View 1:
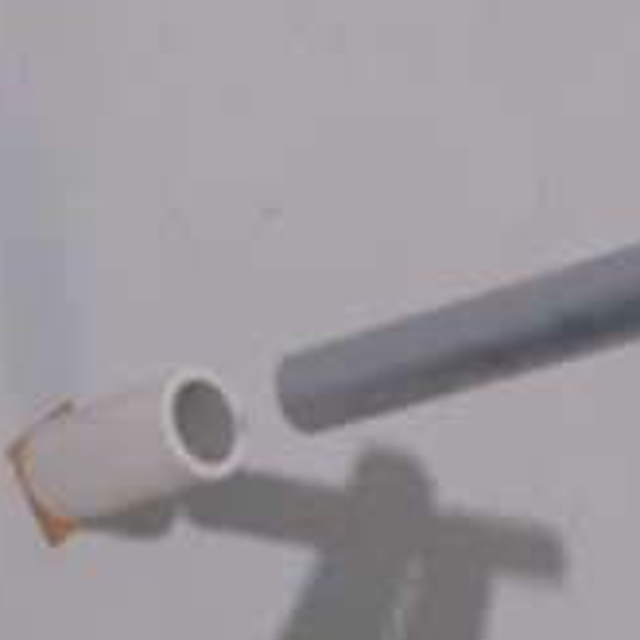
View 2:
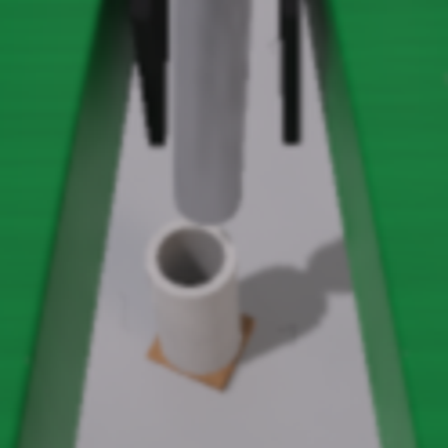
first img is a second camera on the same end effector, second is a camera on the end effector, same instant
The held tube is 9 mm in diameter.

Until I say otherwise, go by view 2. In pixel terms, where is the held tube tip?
(207, 197)

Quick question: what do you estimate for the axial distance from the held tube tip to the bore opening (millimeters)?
12.0 mm

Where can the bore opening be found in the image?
(190, 257)

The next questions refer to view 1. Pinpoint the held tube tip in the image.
(302, 393)

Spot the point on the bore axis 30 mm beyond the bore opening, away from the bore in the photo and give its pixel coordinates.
(400, 353)

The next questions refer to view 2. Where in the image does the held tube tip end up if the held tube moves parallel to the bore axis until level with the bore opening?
(211, 240)

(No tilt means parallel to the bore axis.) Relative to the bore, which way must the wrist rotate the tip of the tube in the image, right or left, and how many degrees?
Right, 3 degrees

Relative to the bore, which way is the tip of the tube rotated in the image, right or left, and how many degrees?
Left, 3 degrees

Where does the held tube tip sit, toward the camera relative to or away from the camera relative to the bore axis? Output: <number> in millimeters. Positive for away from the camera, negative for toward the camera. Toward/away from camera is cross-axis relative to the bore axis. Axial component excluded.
2.4

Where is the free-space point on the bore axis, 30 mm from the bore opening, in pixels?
(177, 143)

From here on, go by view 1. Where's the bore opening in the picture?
(205, 421)

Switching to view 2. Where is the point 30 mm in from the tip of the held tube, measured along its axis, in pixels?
(211, 64)

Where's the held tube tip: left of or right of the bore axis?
Right

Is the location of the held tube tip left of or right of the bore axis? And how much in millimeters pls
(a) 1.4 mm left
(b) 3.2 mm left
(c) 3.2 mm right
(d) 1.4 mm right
c

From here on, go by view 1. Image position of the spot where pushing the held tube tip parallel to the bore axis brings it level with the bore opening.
(229, 418)

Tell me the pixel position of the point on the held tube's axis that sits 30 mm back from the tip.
(526, 326)

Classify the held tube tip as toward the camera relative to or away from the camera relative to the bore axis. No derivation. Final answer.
Away

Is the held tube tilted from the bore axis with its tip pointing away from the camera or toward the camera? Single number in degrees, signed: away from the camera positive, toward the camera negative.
-3
